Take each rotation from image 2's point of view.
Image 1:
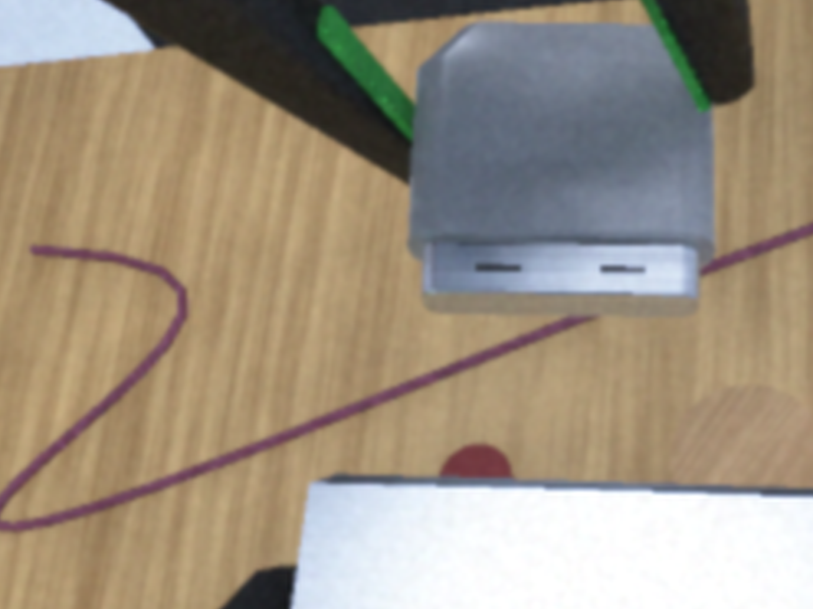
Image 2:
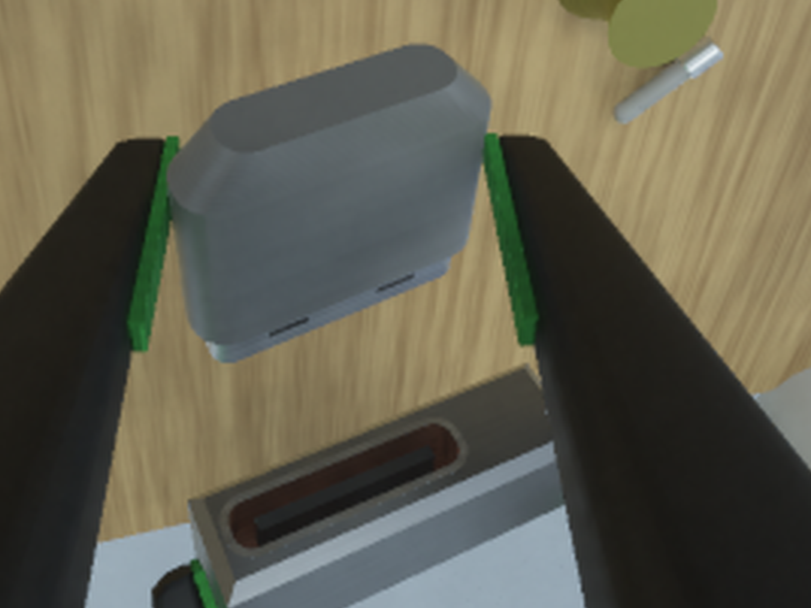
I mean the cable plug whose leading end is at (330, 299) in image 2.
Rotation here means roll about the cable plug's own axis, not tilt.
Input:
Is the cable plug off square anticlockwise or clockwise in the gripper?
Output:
anticlockwise
